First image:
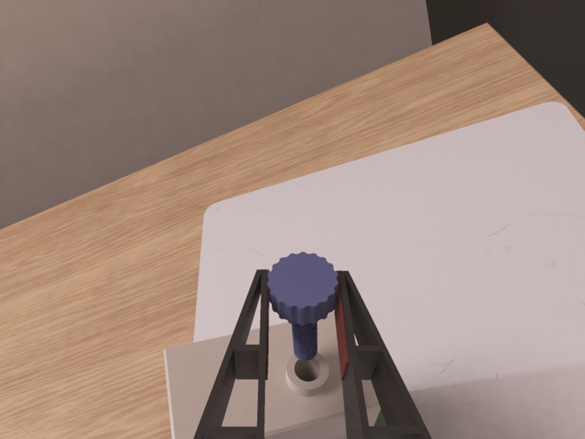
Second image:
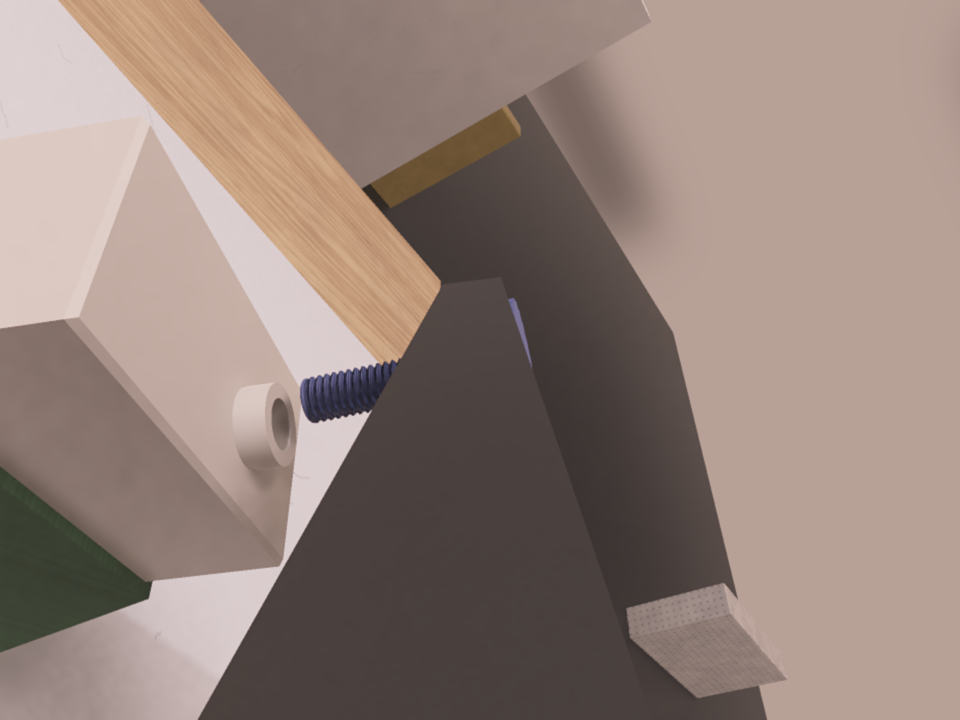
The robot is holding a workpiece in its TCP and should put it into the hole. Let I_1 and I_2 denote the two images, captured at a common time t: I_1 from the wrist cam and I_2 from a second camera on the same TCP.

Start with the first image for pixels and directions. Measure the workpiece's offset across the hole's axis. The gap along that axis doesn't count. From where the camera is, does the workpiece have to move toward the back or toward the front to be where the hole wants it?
front

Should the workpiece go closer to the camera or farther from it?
Closer

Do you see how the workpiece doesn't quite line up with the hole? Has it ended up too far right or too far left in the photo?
It's ended up too far left.

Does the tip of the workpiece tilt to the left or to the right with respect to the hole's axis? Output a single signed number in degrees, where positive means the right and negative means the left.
+4.7

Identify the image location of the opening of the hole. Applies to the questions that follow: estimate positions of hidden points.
(307, 368)

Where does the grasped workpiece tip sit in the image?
(305, 350)

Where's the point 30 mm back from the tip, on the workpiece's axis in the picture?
(303, 294)

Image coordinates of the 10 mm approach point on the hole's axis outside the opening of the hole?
(309, 352)

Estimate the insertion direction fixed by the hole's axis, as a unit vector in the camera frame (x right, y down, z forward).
[-0.04, 0.71, 0.70]

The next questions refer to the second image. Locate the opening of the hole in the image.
(281, 424)

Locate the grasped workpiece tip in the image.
(308, 401)

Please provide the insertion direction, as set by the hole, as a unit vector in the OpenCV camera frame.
[-0.99, 0.13, 0.09]

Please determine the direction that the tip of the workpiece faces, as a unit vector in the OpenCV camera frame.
[-0.97, 0.20, 0.13]

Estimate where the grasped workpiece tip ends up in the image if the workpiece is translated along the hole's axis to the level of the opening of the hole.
(284, 404)

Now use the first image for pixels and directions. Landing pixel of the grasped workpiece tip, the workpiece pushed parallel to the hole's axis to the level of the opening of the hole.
(304, 356)

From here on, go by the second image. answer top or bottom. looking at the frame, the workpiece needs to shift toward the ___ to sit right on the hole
bottom

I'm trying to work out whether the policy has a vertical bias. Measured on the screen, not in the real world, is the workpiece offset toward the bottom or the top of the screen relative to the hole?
Top

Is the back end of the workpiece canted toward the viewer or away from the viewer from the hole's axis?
Toward
